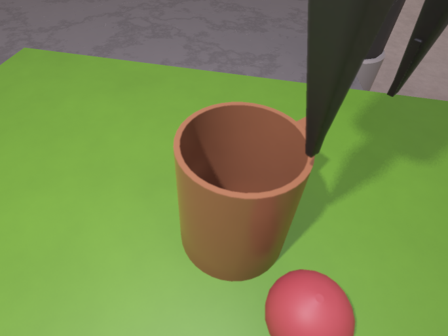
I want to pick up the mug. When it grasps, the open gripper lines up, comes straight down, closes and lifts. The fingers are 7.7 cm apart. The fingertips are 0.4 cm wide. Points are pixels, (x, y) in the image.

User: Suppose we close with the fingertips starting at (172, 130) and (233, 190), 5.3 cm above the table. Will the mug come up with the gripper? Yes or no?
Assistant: Yes
